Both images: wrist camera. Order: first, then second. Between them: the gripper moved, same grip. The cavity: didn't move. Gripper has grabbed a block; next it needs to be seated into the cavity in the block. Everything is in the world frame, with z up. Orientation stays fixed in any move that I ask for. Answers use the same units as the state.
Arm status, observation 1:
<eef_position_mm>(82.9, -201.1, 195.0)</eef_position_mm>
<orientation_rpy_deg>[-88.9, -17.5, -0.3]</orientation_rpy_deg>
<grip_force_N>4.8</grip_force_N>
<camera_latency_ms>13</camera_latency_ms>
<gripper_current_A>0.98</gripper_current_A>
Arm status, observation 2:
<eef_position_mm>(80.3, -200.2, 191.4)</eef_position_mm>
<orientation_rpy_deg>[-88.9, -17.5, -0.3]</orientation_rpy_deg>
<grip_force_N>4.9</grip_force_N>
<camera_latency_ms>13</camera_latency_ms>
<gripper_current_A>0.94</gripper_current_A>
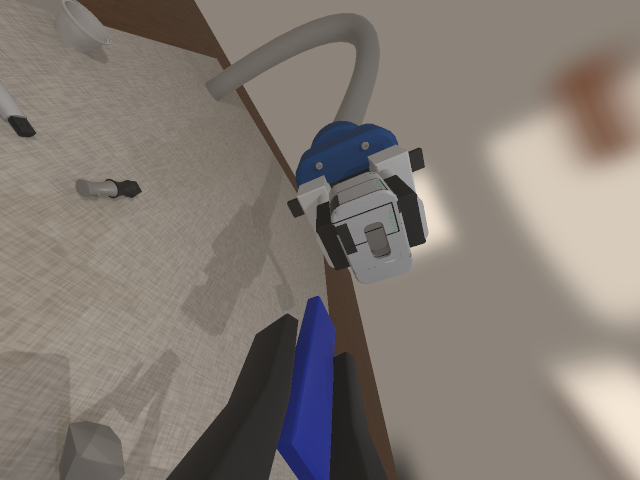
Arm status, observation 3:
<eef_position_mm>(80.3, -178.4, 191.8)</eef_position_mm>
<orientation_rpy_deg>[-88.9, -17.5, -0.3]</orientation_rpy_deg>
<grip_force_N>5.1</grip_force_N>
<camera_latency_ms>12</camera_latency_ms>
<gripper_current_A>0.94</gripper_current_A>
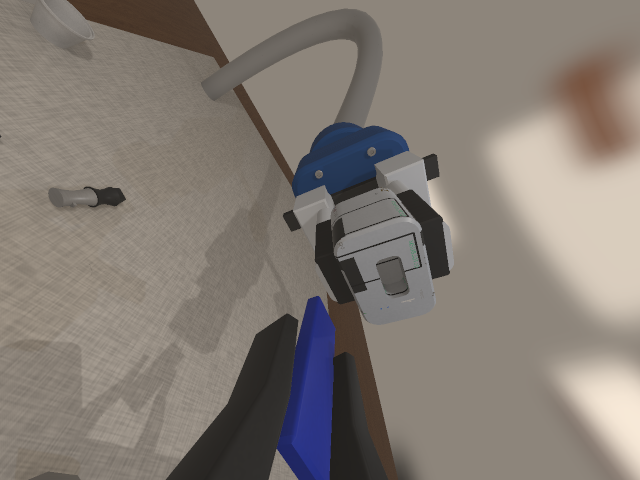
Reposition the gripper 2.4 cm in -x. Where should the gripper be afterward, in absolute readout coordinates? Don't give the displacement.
(56.3, -178.4, 191.8)

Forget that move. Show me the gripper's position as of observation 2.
(80.3, -200.2, 191.4)
